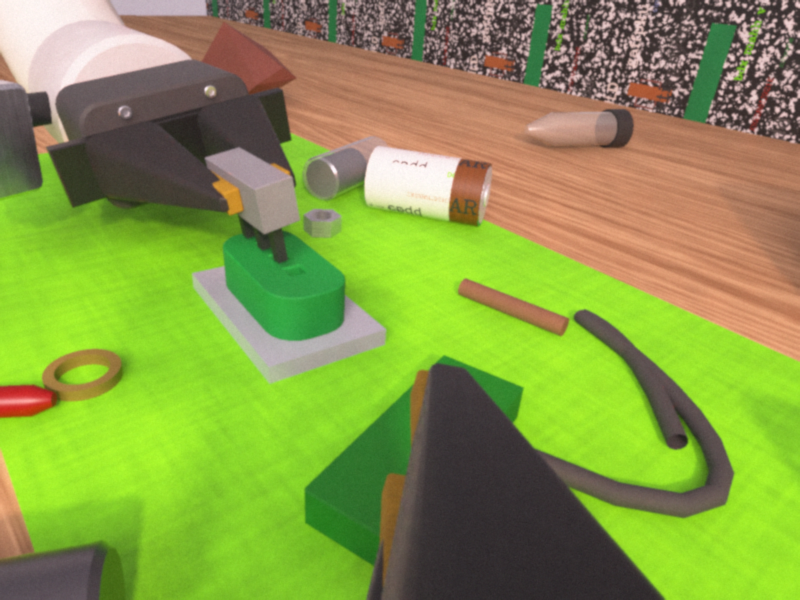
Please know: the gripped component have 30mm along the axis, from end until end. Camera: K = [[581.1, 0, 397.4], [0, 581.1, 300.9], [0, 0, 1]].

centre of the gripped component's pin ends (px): [264, 247]
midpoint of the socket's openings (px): [280, 256]
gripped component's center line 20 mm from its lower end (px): [252, 195]
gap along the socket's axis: 3.7 mm
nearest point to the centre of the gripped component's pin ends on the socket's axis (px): [280, 247]
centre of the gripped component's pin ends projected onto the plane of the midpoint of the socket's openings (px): [265, 256]

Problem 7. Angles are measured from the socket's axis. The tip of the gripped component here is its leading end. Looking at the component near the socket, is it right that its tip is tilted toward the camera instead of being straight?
No

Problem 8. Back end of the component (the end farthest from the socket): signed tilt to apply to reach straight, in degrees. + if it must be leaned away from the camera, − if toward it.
4°

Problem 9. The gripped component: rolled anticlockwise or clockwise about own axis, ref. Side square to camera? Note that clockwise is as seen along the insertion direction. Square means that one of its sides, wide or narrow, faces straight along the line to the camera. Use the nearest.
anticlockwise

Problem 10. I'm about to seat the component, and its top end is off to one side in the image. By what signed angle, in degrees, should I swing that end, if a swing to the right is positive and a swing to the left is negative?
8°

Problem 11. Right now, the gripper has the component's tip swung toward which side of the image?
Right

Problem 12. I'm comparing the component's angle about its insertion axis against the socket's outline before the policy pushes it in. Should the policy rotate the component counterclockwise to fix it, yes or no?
No.

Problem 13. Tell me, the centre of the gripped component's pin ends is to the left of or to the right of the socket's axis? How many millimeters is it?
5.4 mm left

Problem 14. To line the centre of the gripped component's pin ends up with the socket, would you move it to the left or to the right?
right
